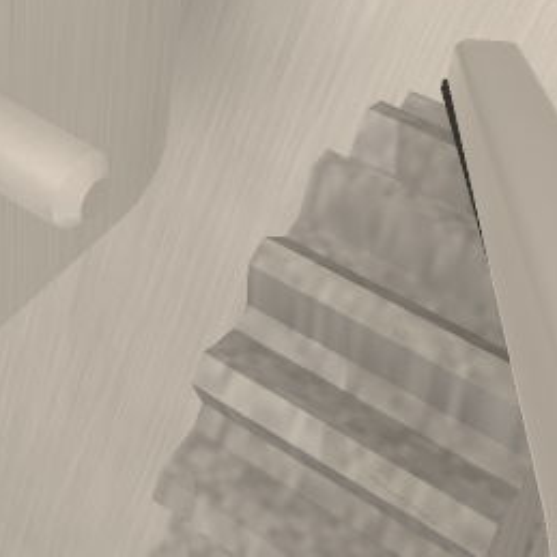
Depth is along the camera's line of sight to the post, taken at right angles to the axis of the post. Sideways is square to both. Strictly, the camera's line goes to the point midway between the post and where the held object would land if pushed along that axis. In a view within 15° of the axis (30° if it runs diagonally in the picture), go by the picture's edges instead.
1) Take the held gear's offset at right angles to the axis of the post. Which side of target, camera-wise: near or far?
Near.

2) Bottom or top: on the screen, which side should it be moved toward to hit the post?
top
